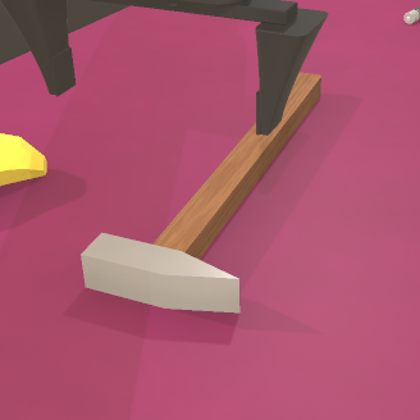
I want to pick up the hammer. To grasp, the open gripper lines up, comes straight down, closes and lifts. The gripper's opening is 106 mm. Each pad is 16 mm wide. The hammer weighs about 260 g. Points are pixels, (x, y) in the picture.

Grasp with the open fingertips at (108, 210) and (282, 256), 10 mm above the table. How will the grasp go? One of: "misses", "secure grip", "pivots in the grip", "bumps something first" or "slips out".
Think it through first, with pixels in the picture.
Way in: clear.
The fingers overlap it by 6 mm from their tips.
Width at the pads: 18 mm
Once gripped, the pads press on it head-on.
Weight: about 260 g
Center of mass: (169, 250), 20 mm horizontally from the middle of where it's gripped
The pads can hold that.
Answer: secure grip
